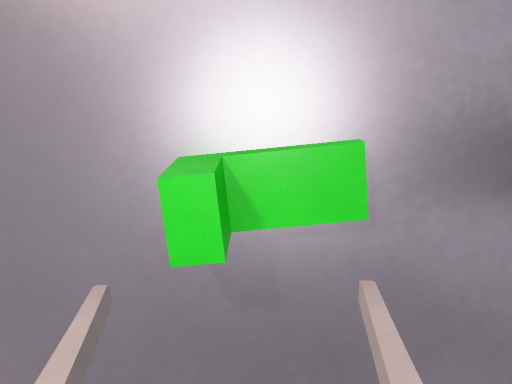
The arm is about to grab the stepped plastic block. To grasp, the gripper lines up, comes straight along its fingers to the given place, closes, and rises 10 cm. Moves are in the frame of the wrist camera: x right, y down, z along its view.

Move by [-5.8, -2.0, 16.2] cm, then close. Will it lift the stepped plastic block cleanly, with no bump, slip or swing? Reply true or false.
false

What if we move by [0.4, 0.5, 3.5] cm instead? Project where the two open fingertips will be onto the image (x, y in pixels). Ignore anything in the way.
[148, 285] and [348, 282]

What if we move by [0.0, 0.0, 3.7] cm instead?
[140, 271] and [337, 268]

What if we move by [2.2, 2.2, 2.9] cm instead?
[193, 338] and [401, 335]

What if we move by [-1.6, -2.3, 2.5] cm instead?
[85, 212] and [296, 208]

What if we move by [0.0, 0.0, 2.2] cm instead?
[129, 279] and [345, 276]

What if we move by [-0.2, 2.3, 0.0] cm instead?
[104, 369] and [352, 365]

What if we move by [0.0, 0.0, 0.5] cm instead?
[115, 291] and [355, 287]
